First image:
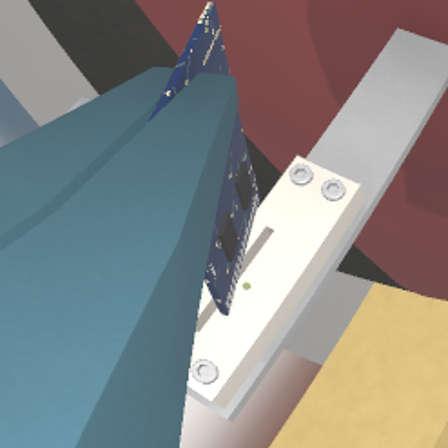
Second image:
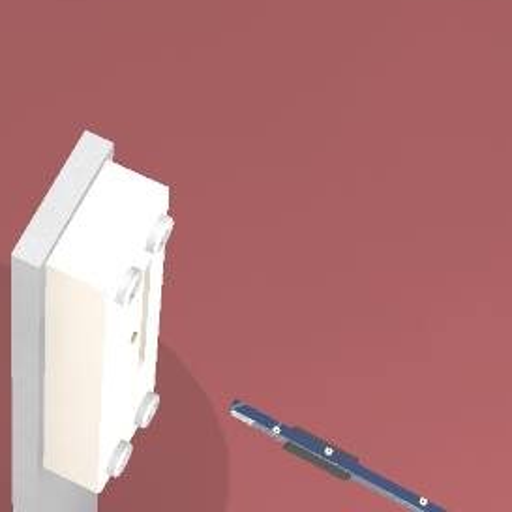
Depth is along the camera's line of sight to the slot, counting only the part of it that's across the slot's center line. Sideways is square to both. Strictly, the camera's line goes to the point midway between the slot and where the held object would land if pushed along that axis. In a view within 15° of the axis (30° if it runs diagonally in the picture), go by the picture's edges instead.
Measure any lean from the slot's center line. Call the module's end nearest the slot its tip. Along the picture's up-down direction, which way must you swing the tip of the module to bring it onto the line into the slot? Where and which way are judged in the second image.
Downward
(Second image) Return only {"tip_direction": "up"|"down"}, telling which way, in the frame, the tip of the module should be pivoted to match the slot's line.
{"tip_direction": "down"}
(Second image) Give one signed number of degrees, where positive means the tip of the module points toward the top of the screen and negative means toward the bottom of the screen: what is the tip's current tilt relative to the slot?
3
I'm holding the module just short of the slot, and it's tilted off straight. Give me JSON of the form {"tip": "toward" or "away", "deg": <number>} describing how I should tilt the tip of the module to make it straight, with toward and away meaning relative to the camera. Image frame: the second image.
{"tip": "away", "deg": 8}
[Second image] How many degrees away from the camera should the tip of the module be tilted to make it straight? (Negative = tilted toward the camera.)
8°
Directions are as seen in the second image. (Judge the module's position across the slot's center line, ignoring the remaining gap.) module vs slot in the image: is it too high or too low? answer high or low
low
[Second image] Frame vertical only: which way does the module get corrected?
Toward the top
